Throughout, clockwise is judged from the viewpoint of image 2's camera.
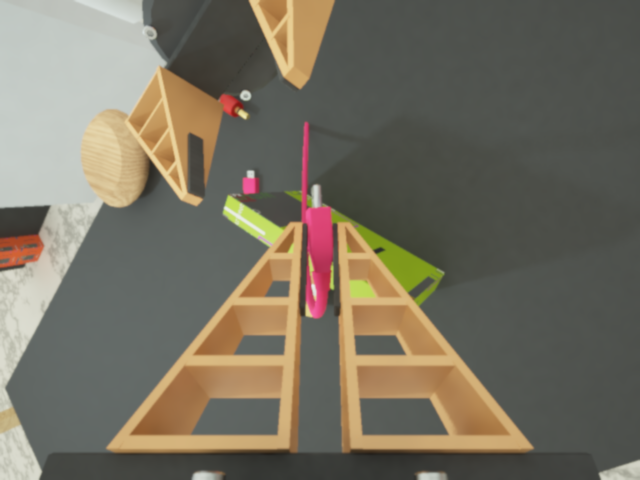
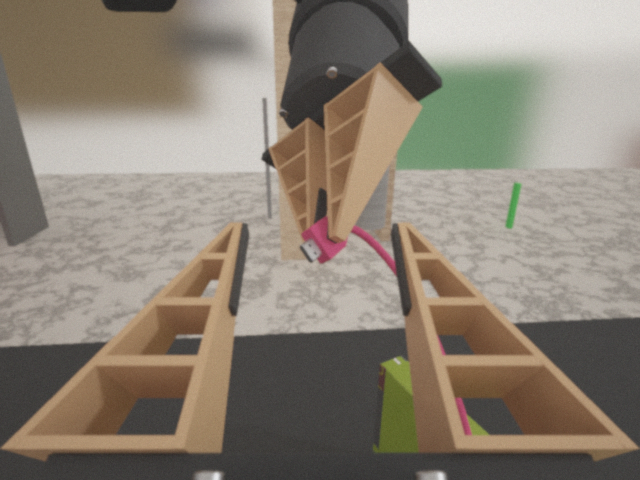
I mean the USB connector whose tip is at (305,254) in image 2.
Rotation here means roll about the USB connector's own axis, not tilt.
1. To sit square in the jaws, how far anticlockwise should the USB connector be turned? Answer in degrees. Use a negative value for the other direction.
-6
